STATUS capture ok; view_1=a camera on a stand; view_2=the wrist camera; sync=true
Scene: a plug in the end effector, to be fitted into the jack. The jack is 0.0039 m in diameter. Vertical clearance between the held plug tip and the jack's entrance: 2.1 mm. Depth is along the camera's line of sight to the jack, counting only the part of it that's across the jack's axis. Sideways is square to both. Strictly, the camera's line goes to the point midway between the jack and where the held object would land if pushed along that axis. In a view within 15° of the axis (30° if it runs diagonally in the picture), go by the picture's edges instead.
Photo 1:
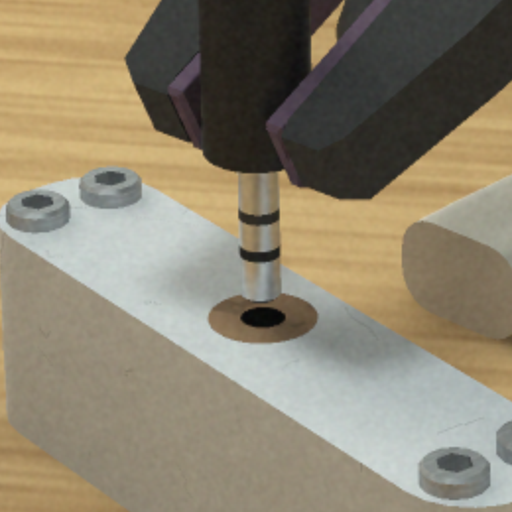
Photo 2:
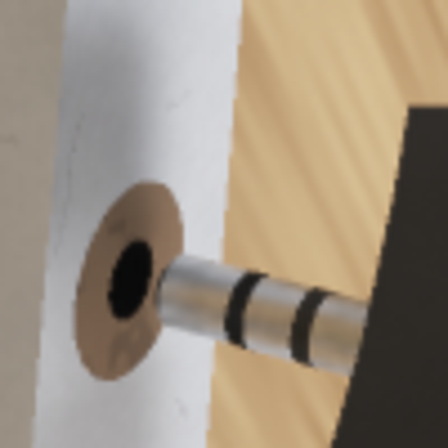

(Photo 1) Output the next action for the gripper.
It's lined up and straight, so slide it straight in.
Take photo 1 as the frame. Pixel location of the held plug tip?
[261, 297]
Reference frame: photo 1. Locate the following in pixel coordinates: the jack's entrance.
[263, 317]
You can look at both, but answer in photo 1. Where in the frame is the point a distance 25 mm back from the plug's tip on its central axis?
[254, 30]
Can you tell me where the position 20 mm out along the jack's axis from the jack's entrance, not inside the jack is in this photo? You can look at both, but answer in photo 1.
[259, 107]
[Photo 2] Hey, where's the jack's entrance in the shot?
[130, 279]
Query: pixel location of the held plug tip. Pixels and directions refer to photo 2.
[168, 287]
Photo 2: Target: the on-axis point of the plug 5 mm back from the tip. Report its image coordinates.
[258, 312]
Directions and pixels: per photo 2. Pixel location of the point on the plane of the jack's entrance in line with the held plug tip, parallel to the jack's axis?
[132, 278]
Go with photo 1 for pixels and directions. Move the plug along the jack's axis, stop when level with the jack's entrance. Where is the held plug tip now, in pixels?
[261, 318]
